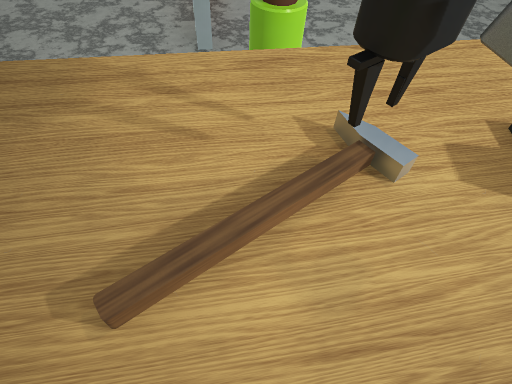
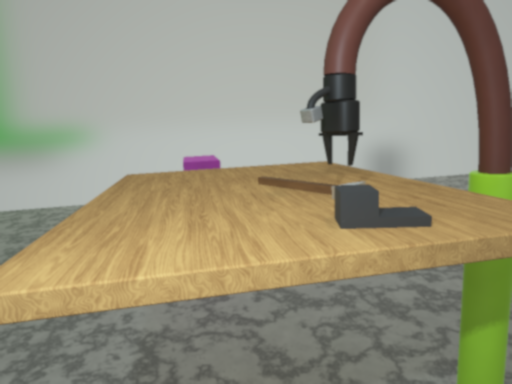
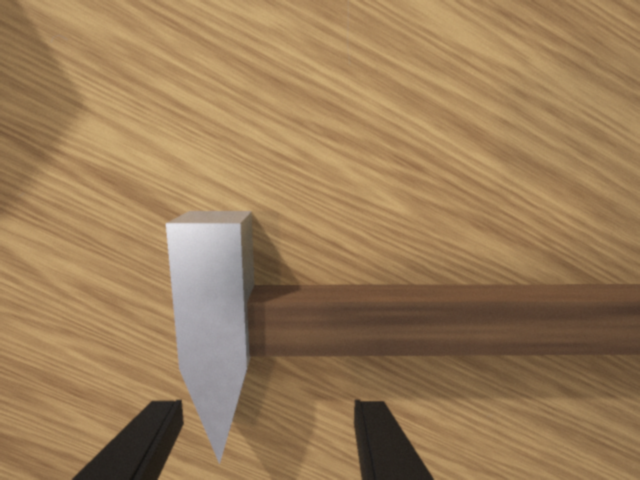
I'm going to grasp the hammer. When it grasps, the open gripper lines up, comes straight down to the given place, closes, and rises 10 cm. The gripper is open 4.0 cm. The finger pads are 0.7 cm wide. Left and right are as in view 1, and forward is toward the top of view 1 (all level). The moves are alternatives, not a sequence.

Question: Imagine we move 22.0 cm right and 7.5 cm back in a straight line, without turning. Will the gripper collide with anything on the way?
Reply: No

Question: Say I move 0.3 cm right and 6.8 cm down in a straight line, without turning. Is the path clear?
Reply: No.

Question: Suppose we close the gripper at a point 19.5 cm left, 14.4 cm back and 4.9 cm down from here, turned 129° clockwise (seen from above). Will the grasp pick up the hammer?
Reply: No

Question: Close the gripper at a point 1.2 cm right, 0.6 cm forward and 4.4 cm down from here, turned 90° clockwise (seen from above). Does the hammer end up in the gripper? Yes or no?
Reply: No

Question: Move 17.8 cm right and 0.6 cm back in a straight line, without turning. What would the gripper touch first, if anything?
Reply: Nothing

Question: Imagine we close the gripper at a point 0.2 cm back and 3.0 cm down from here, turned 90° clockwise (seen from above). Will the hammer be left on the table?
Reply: Yes
